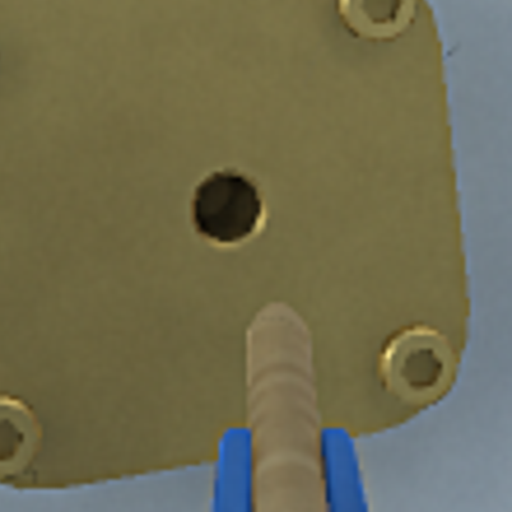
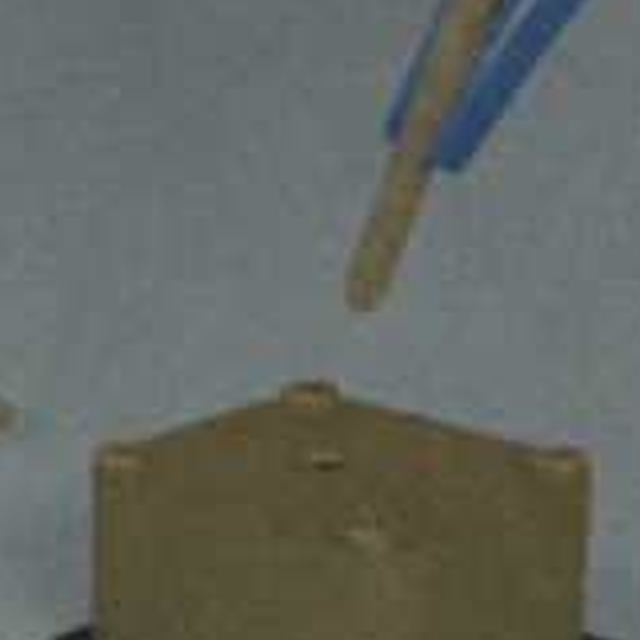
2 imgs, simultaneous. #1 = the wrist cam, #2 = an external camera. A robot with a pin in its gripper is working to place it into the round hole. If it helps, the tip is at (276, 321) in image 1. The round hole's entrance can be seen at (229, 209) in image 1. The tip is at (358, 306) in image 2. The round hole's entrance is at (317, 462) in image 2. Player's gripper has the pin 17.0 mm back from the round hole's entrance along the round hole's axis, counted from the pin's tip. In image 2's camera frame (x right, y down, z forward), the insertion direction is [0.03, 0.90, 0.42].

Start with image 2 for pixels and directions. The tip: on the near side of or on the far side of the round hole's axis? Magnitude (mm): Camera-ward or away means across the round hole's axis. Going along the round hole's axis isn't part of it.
Far side, 4 mm

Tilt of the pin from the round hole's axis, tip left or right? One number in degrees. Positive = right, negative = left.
-18

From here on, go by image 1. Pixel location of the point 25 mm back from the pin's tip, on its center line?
(289, 502)

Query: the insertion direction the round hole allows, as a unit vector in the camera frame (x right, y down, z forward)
[-0.19, -0.01, 0.98]

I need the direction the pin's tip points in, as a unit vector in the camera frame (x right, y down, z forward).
[0.00, -0.26, 0.96]

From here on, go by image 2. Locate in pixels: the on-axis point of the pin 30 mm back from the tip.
(454, 47)

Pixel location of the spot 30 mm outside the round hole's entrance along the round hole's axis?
(324, 200)

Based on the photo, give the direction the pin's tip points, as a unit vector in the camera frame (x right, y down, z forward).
[-0.28, 0.86, 0.42]

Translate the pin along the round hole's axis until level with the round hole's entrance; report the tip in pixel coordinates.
(353, 452)

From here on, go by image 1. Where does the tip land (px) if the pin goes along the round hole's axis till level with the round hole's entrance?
(231, 276)

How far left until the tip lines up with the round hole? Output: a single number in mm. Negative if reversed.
0
